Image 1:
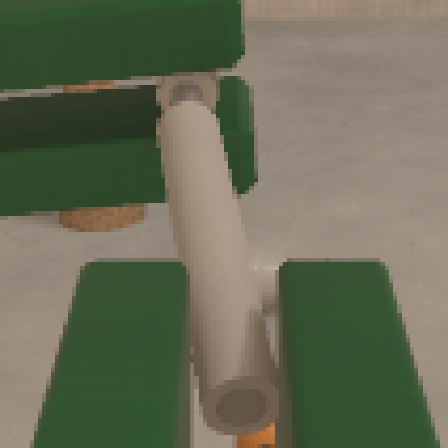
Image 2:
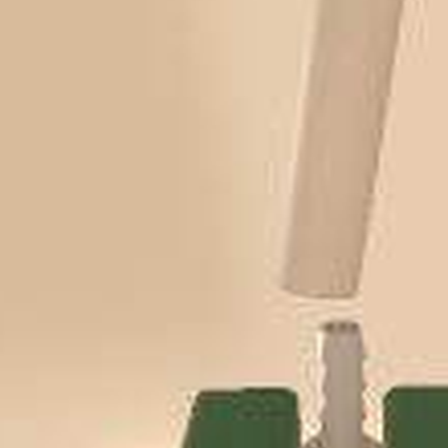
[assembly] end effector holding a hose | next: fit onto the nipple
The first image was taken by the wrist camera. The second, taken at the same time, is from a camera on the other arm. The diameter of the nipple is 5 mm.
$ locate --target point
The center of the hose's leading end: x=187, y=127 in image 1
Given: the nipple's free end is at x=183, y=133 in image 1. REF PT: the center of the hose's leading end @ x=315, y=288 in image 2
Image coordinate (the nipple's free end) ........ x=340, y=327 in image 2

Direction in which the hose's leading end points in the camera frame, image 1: [-0.11, -0.61, 0.78]
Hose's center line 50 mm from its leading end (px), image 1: x=238, y=388
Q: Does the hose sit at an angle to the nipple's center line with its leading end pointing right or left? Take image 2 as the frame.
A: Left
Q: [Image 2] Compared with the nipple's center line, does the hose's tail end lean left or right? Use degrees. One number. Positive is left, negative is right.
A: -9
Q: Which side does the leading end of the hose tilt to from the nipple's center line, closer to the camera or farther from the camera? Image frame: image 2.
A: Closer
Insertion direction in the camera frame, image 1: [0.03, -0.49, 0.87]
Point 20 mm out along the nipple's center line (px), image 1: x=178, y=198
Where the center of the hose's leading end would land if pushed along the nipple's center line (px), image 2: x=316, y=324
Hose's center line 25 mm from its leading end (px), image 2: x=354, y=18
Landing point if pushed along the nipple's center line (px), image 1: x=188, y=116
